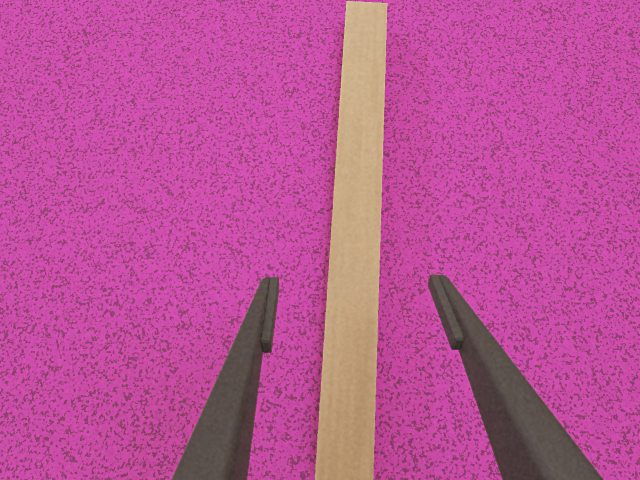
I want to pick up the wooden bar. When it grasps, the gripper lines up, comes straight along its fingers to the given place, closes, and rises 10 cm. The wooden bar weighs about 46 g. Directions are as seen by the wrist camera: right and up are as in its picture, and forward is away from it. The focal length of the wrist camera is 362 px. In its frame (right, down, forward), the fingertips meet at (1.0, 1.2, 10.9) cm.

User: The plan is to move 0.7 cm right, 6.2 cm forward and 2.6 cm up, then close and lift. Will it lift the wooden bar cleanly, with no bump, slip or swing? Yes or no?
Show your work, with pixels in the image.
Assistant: Open fingertips: (308, 210) and (403, 209)
Their height above the table: 1.0 cm
Way in: clear.
The fingers overlap it by 1.1 cm from their tips.
Width at the pads: 2.2 cm
Once gripped, the pads press on it about 5° from head-on.
Weight: about 46 g
Center of mass: (355, 205)
The pads can hold that.
Answer: Yes
